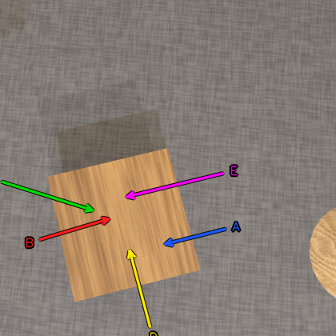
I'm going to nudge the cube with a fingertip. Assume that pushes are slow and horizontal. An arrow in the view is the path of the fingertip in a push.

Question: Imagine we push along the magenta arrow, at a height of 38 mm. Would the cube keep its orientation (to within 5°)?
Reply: No
